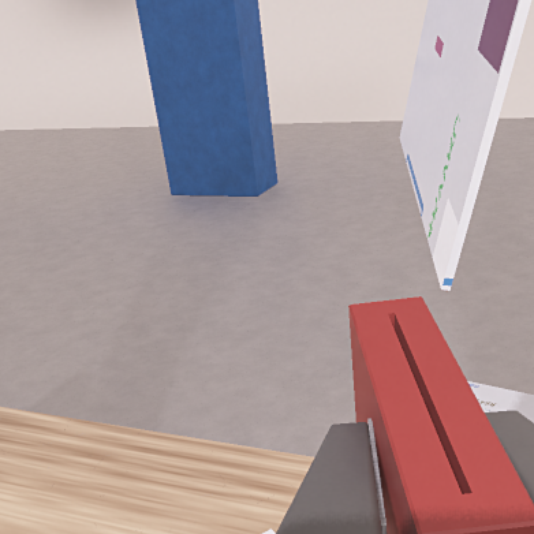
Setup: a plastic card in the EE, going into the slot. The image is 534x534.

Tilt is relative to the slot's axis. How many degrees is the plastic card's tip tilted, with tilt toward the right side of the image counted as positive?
-14°

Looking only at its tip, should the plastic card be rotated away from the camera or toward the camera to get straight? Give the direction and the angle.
Toward the camera, 3°

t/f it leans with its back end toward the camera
true

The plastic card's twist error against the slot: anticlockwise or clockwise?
The twist error is clockwise.

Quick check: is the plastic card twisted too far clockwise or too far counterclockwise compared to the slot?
clockwise
